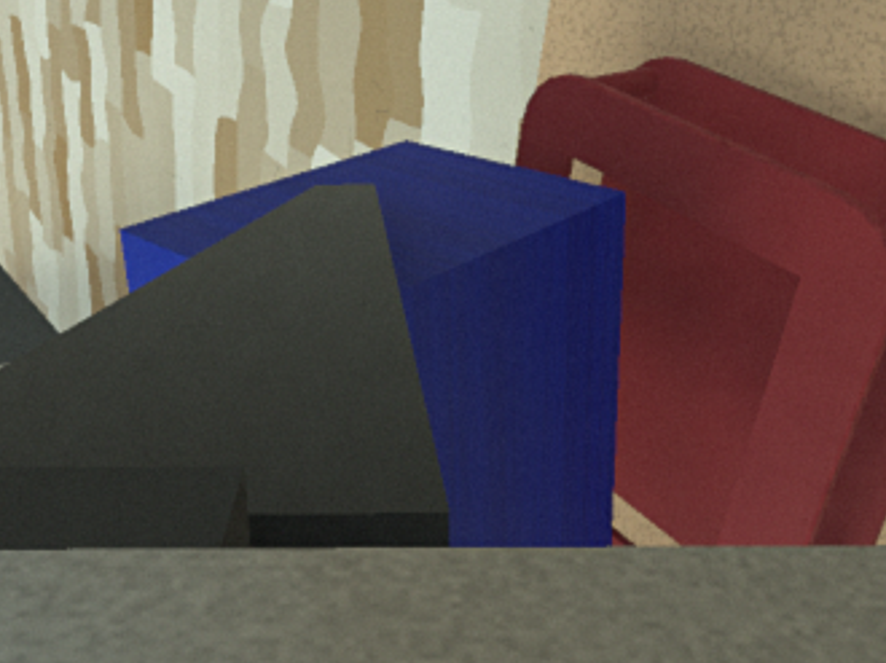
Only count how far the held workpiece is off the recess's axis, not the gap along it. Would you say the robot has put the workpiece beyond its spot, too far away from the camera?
Yes

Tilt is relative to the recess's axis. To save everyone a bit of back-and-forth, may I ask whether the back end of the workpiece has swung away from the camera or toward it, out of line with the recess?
Toward

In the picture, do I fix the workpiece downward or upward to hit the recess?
Fix it downward in the picture.

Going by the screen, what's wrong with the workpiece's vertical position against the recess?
It's high

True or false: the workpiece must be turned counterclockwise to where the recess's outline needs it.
False

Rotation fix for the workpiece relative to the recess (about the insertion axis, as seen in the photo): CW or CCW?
CW

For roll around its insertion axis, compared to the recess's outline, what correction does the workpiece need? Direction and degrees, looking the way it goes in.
Clockwise 10.0°

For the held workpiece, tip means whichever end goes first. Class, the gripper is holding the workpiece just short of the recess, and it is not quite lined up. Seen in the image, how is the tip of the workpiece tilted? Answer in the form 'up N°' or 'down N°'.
up 6.1°
